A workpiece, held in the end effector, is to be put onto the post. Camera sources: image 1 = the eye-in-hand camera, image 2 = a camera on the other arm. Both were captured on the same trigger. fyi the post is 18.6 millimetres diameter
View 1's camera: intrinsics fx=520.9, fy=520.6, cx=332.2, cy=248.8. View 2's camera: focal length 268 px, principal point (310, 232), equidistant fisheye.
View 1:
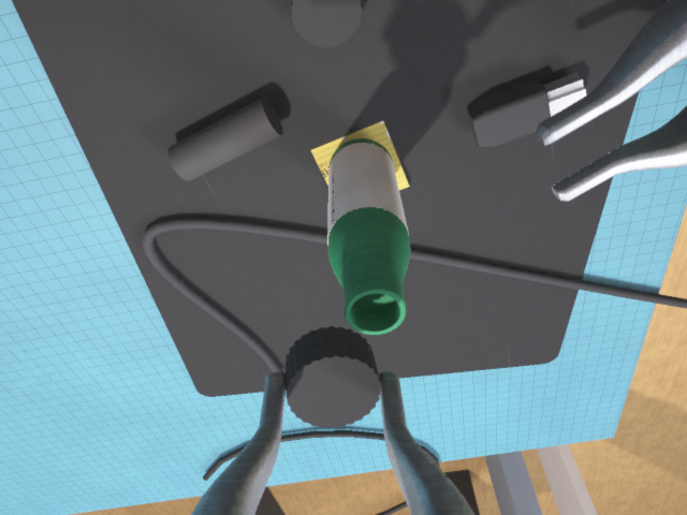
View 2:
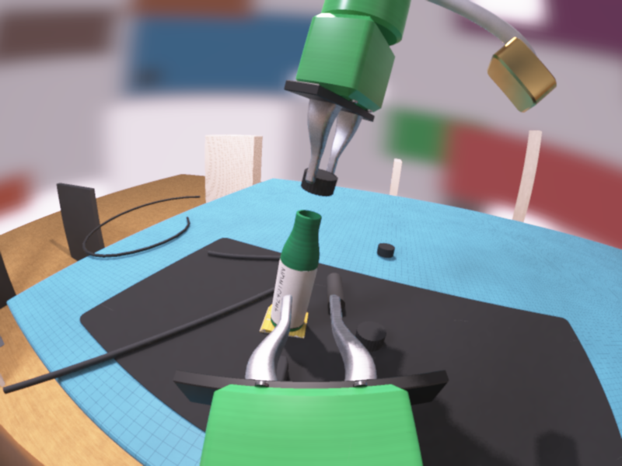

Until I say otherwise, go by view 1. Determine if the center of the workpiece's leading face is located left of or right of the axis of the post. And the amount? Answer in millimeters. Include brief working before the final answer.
Leading end at (329, 362), post at (375, 313)
Gap along the axis ≈ 15.7 mm
Pushed straight on, it lands at (330, 324)
Its miss has a component of 45.6 px left
Scale that way ≈ 3.29 px/mm
Offset = 45.6 / 3.29 = 13.9 mm
=> left, 13.9 mm
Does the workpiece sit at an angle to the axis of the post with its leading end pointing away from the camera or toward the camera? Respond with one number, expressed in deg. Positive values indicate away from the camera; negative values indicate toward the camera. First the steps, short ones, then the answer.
If it were straight, the workpiece would be seen about 47° from end-on
It's seen about 41° from end-on
Its back end leans 47 - 41 = 6° toward the camera, so its leading end points away from the camera
=> 6
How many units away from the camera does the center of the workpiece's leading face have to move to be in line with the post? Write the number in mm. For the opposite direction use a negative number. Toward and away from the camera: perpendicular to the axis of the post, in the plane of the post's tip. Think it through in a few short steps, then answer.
View 1: leading end at (329, 362), post at (375, 313)
View 2: leading end at (317, 189), post at (309, 214)
Let g be the gap along the axis, d the offset away from view 1's camera, and s the offset to the right in view 1
s ≈ -13.8 mm
In view 1 it looks 12.5 mm out along the axis: 0.66 g + 0.75 d + 0.05 s = 12.5
In view 2 it looks 19.3 mm out along the axis: 0.95 g + 0.12 d - 0.29 s = 19.3
Solving: g = 15.6 mm, d = 3.8 mm
=> -3.8
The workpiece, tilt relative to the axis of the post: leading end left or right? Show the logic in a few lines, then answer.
Leading end at (329, 362)
10 mm back along its center line: (333, 387)
If it were straight, that would be at (329, 390)
The difference has a component of 3.9 px right
At about 3.77 px/mm, that's 3.9 / 3.77 = 1.0 mm
Its back end leans asin(1.0 / 10) = 6° that way, so its leading end points left
=> left
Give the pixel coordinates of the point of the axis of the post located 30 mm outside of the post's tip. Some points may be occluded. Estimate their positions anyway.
(383, 391)
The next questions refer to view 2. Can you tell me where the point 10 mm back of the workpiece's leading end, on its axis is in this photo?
(320, 176)
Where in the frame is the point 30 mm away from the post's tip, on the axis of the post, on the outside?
(318, 173)
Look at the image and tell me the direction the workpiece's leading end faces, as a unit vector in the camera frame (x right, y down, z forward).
[-0.24, 0.84, 0.49]
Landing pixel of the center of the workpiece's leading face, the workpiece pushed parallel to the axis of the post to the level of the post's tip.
(312, 209)
